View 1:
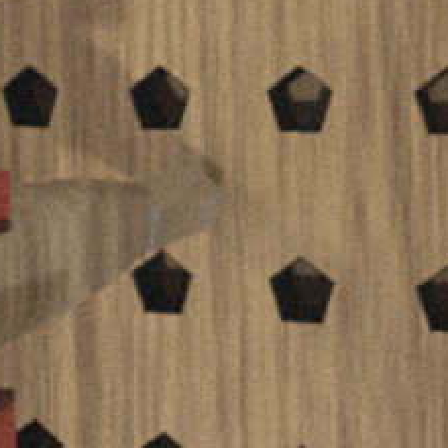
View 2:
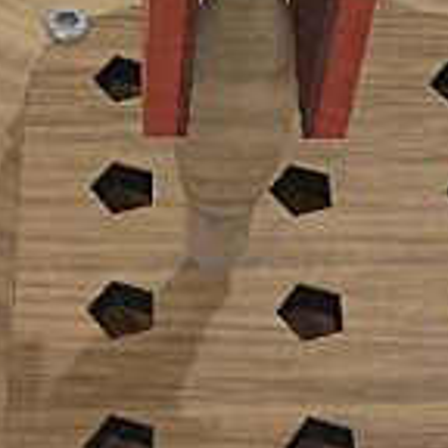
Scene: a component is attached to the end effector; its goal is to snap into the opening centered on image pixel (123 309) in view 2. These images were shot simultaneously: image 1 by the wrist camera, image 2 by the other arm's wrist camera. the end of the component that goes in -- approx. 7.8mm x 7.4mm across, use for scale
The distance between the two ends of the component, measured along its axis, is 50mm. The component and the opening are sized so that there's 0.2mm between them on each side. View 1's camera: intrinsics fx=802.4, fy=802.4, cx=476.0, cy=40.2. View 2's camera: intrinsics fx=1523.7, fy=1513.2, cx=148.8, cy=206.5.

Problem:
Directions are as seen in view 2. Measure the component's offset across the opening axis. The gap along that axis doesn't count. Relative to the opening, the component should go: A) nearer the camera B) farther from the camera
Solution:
A

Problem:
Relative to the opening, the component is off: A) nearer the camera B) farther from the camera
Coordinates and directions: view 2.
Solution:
B

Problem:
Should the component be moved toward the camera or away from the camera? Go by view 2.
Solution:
toward the camera

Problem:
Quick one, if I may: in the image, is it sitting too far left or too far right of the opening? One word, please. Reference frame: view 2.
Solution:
right

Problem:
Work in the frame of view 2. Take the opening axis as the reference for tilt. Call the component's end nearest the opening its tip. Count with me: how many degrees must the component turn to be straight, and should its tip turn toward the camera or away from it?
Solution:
3 degrees, toward the camera.
